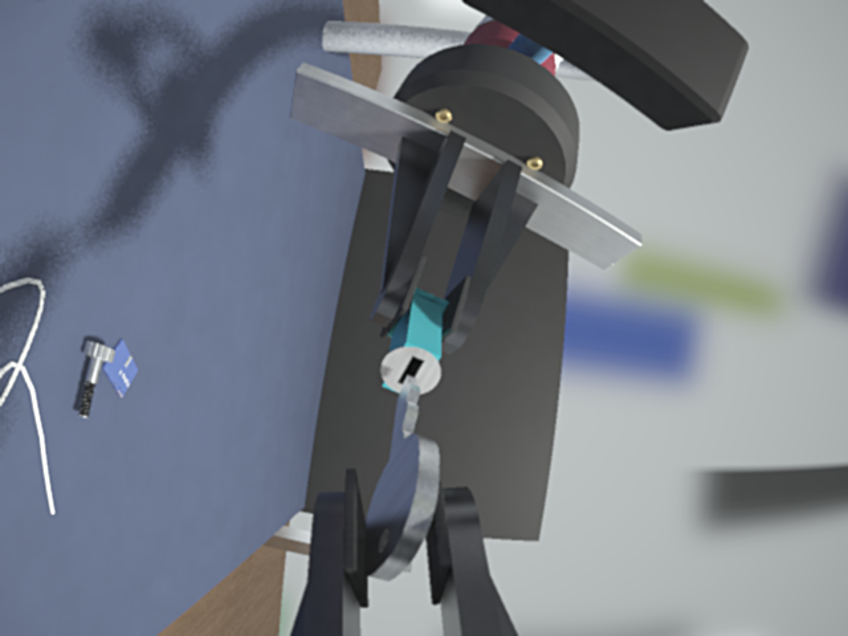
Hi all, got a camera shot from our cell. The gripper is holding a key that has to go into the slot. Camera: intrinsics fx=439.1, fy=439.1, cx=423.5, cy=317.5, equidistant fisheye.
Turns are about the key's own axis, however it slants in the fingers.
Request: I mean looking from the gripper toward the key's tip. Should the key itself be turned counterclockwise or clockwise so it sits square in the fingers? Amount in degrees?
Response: 24° counterclockwise
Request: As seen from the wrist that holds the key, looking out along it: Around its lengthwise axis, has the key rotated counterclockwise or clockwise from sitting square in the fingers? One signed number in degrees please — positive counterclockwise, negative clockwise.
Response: -24
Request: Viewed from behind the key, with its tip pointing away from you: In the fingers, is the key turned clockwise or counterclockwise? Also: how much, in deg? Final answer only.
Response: 24° clockwise
